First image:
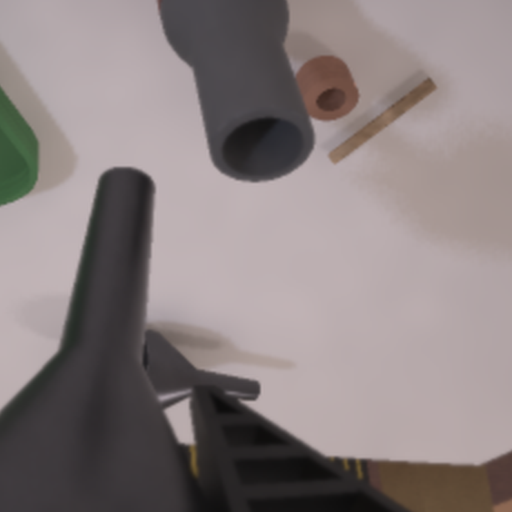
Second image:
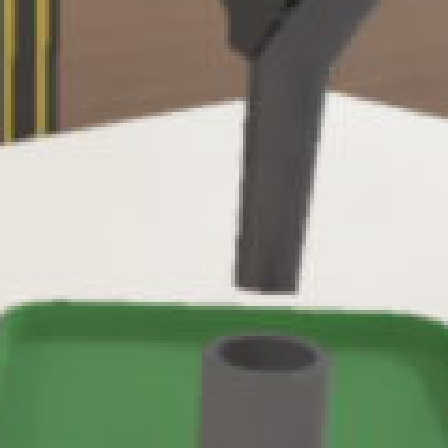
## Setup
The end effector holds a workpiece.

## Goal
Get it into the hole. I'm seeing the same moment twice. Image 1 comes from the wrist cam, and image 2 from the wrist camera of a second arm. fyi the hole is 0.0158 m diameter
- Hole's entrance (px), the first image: (263, 147)
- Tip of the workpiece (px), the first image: (126, 186)
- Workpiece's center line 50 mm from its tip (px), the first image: (87, 436)
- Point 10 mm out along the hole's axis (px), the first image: (273, 188)
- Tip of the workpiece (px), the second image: (265, 289)
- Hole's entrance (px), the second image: (266, 353)
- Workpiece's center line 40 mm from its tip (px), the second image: (290, 51)
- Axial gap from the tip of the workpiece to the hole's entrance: 1.6 mm
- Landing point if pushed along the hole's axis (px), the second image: (264, 298)
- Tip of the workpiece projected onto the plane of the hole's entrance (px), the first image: (126, 179)
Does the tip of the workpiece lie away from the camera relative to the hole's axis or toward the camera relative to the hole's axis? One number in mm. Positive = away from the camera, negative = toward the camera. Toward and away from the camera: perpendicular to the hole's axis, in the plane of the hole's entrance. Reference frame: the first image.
3.2
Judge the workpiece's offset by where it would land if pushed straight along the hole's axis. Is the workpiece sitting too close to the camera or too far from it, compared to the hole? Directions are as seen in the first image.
Too far
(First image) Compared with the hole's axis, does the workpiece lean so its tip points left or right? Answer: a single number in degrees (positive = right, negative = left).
9
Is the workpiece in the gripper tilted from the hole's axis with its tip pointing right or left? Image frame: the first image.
Right
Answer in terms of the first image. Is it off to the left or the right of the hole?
left
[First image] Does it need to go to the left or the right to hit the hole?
right
